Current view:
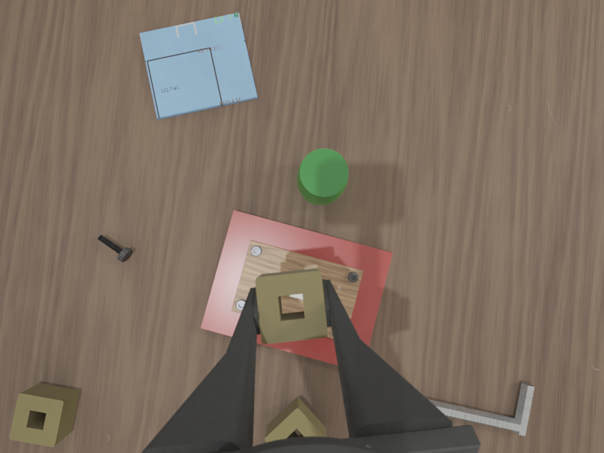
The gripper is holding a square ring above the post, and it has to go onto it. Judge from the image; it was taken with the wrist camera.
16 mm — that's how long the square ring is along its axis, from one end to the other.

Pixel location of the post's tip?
(298, 291)
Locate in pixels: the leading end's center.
(292, 301)
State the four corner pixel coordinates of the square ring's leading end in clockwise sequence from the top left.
(259, 274), (319, 267), (325, 328), (265, 334)
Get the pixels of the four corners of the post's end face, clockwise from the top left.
(293, 283), (306, 286), (302, 299), (290, 295)
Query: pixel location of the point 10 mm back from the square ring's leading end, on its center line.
(291, 304)
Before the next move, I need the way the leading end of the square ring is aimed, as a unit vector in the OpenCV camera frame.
[0.00, 0.04, 1.00]
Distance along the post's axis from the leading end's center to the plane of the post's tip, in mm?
Can't tell exactly when looking along the axis: about 30 to 52 mm. A side view would help.
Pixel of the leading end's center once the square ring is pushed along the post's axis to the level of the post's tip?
(293, 289)
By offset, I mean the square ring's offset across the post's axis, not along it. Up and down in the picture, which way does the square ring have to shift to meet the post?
Down
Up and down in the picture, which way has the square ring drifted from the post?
Up
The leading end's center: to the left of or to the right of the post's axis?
left
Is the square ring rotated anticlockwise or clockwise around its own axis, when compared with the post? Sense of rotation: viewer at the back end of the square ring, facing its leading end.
anticlockwise
